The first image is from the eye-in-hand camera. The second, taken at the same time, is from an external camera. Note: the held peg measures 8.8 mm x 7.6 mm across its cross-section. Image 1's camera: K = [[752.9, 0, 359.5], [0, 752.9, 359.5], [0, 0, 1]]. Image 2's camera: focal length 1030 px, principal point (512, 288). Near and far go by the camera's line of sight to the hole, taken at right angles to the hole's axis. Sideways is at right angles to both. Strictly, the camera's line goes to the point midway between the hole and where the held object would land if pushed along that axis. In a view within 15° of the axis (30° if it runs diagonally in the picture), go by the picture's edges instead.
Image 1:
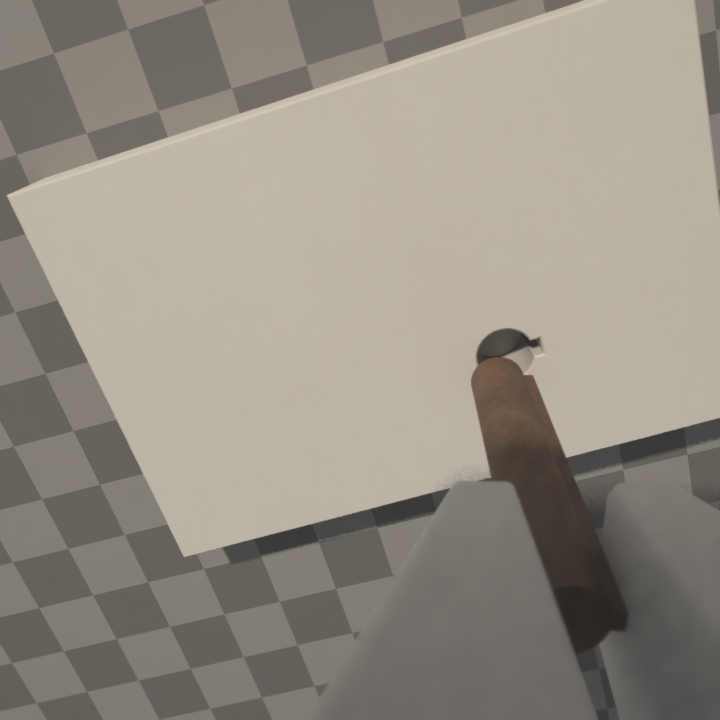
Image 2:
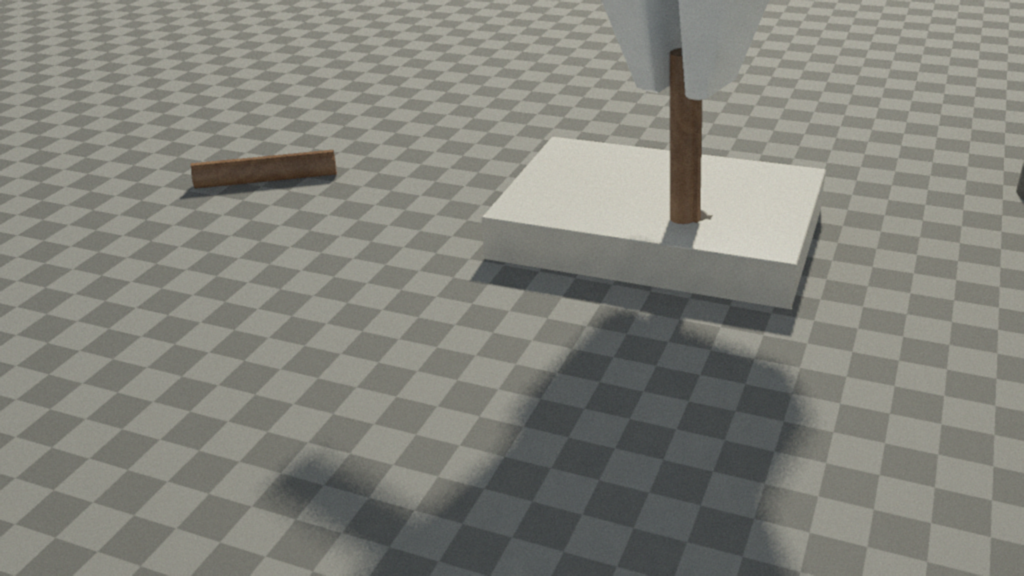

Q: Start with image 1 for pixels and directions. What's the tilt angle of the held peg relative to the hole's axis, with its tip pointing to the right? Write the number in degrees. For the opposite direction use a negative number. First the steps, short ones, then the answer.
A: Tip at (497, 381)
30 mm back along its center line: (532, 500)
If it were straight, that would be at (544, 498)
The difference has a component of 12.1 px to the left
At about 9.42 px/mm, that's 12.1 / 9.42 = 1.3 mm
Its back end leans asin(1.3 / 30) = 2° that way, so its tip points to the right
Answer: 2
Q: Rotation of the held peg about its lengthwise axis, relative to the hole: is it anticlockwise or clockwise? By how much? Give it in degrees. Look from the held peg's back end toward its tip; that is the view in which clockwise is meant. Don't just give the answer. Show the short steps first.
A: Across its tip, its midline runs from (466, 381) to (528, 381)
Matched to the hole, that would run from (467, 388) to (527, 373)
So it's rolled about 16° clockwise
Answer: 16° clockwise
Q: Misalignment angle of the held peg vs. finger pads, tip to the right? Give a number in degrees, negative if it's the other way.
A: 0
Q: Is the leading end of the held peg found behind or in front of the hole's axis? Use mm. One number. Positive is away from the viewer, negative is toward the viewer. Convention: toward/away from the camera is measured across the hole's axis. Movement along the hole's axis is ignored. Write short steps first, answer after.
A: Image 1: tip at (497, 381), hole at (505, 356)
Image 2: tip at (683, 218), hole at (692, 214)
Let g be the gap along the axis, d the offset away from image 1's camera, and s the offset to the right in image 1
s ≈ -2.5 mm
In image 1 it looks 2.8 mm out along the axis: 0.43 g + 0.9 d + 0.02 s = 2.8
In image 2 it looks -1.0 mm out along the axis: 0.89 g - 0.46 d - 0.03 s = -1.0
Solving: g = 0.3 mm, d = 3.0 mm
Answer: 3.0
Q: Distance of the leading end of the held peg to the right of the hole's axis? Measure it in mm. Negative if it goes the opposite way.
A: -2.5
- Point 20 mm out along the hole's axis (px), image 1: (536, 422)
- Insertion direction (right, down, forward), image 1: [0.00, -0.39, 0.92]
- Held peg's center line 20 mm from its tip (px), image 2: (683, 152)
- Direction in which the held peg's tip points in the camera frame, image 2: [0.08, 0.86, 0.50]
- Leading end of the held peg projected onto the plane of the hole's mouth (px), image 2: (683, 219)
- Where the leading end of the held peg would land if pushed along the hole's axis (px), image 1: (497, 380)
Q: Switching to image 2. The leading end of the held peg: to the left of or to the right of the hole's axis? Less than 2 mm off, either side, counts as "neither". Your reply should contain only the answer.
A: Left
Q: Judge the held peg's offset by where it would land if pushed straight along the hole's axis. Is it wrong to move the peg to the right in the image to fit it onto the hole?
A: No
